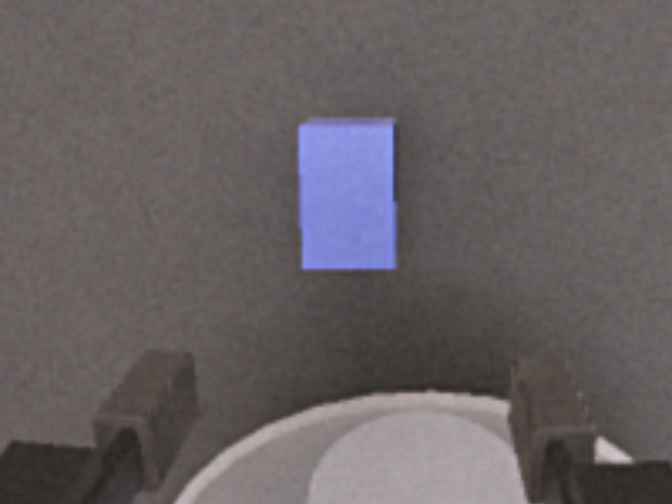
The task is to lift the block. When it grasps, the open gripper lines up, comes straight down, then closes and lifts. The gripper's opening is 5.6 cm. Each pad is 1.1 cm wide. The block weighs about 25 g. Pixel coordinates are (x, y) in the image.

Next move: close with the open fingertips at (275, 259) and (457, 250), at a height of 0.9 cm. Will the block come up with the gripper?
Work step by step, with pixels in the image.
Way in: clear.
The fingers overlap it by 1.8 cm from their tips.
Width at the pads: 2.5 cm
Once gripped, the pads press on it head-on.
Weight: about 25 g
Center of mass: (350, 190), 2.0 cm horizontally from the middle of where it's gripped
The pads can hold that.
Answer: Yes.
